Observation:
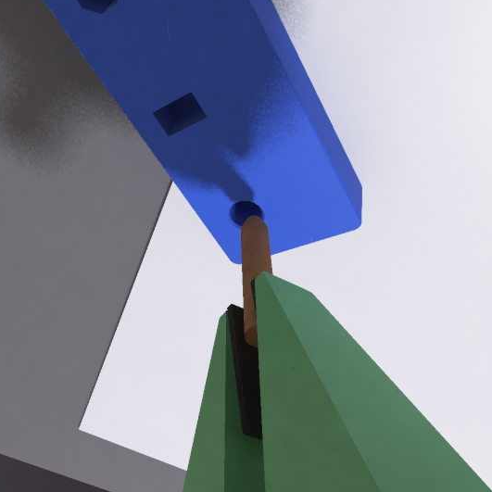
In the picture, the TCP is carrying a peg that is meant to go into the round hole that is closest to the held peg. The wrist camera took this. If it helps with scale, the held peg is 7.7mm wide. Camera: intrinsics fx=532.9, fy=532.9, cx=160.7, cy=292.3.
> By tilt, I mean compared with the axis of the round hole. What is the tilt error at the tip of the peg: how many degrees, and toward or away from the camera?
7° away from the camera

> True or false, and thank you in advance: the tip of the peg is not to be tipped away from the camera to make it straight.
True

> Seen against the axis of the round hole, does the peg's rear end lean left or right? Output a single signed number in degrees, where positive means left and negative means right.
-9

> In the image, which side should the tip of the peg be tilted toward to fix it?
Right

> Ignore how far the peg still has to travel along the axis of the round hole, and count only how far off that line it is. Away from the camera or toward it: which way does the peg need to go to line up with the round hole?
away

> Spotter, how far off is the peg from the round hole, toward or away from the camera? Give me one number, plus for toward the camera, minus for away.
+3.9 mm

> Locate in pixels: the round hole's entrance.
[245, 215]

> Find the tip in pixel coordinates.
[253, 222]

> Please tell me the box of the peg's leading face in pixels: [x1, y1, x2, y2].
[245, 215, 261, 228]

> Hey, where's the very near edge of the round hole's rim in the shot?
[248, 202]

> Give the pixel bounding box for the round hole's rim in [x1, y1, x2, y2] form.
[229, 201, 262, 228]

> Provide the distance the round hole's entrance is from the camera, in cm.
16.6 cm

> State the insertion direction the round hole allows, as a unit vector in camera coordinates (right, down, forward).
[0.25, -0.72, 0.65]

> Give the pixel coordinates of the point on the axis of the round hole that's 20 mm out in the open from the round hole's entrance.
[234, 259]

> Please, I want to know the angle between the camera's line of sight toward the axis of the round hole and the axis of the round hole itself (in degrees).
39°

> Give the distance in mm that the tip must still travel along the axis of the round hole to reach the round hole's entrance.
7.0 mm

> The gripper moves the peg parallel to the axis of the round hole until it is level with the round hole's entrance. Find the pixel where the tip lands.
[257, 207]

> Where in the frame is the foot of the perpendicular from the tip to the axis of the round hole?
[241, 230]

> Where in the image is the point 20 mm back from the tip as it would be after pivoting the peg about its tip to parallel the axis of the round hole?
[242, 269]
